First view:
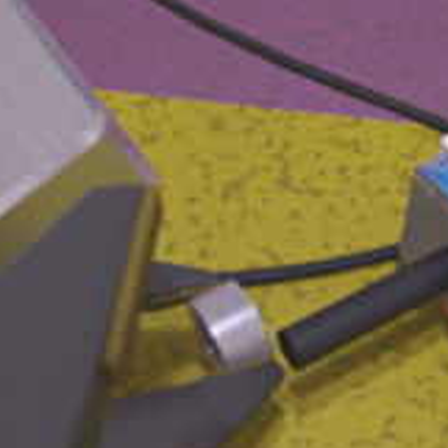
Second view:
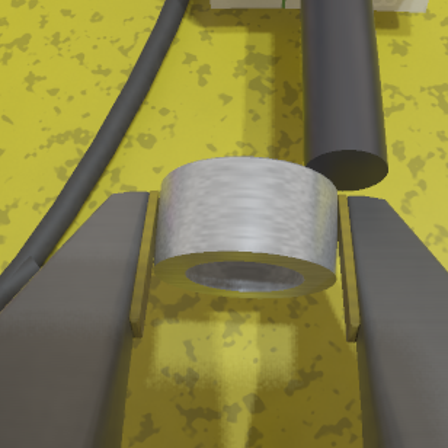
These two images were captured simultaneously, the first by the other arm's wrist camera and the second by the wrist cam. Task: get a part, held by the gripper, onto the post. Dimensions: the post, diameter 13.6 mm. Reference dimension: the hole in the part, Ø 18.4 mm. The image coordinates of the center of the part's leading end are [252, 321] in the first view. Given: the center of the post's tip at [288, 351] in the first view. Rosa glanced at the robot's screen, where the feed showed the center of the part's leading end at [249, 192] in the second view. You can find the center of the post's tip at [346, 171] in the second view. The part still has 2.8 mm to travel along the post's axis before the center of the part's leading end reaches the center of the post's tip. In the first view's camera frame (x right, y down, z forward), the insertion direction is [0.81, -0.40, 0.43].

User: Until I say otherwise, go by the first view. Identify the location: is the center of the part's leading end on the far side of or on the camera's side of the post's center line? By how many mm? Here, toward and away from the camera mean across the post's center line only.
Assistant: Far side, 9.4 mm
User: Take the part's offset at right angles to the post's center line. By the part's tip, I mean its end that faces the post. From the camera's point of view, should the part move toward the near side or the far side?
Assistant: Toward the near side.
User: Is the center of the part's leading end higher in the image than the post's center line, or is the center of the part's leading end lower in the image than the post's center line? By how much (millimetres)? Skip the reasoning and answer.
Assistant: Higher, 12.5 mm
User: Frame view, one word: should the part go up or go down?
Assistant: down
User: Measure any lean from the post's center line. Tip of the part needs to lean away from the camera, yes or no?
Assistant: Yes
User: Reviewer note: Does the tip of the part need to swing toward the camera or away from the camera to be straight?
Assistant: The tip needs to swing 6° away from the camera.
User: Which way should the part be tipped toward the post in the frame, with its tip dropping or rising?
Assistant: dropping
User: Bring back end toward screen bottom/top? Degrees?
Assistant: Toward screen top, 2°
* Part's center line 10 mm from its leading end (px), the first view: [222, 337]
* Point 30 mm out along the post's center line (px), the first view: [196, 398]
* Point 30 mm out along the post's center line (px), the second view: [353, 355]
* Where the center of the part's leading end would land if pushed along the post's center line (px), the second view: [249, 176]
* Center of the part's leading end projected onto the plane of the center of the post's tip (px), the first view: [260, 317]
